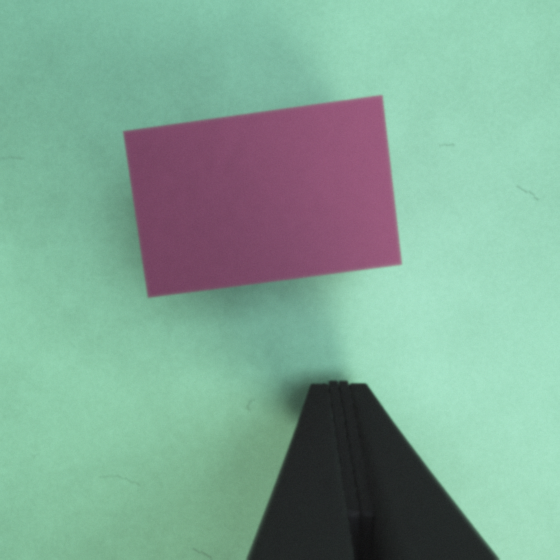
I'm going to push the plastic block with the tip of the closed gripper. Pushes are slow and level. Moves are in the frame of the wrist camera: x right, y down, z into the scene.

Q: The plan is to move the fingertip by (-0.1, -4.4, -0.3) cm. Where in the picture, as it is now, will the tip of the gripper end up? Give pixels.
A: (336, 220)

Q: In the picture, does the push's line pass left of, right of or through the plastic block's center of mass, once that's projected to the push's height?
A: Right of it

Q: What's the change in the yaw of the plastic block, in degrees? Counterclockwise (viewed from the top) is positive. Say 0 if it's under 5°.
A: 32
